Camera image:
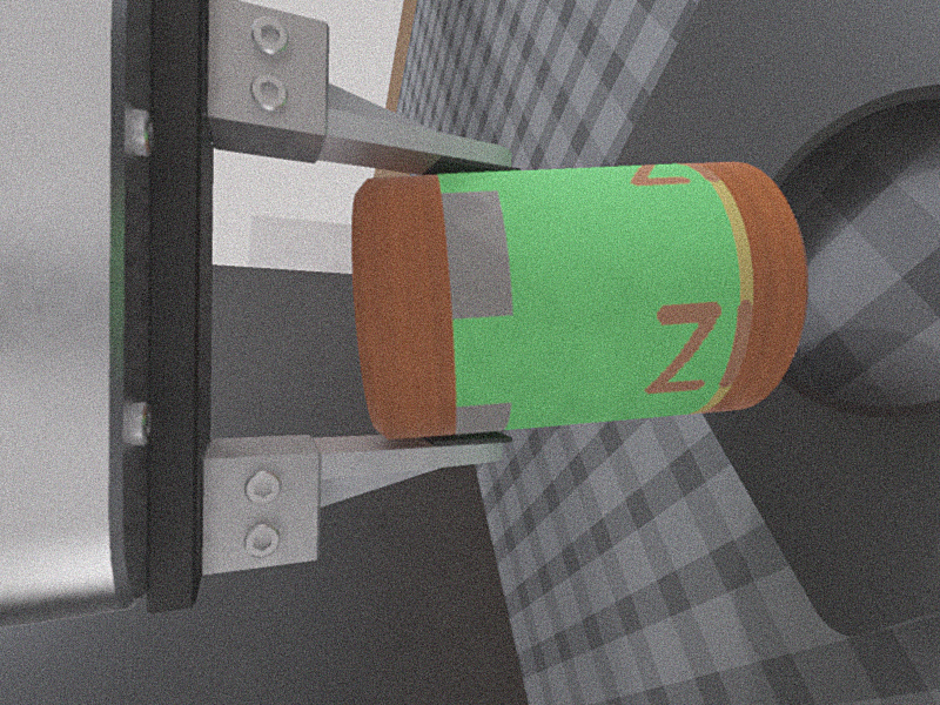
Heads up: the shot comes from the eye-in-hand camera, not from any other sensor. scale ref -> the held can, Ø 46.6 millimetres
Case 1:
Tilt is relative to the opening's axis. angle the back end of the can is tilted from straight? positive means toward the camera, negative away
-14.0°

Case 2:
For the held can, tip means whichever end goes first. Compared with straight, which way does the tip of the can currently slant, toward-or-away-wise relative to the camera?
Toward the camera

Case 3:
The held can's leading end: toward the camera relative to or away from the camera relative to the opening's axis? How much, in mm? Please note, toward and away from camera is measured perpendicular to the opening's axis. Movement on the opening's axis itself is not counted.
9.5 mm away

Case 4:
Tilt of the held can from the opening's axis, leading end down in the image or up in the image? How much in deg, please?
8.3° up

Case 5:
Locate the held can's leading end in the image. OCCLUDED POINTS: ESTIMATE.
(728, 288)

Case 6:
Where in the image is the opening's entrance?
(868, 258)

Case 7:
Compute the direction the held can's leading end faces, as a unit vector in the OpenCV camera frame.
[0.99, -0.07, 0.08]

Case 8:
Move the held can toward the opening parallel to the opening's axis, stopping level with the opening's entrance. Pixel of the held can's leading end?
(812, 295)

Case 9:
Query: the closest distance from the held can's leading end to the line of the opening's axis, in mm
12.5
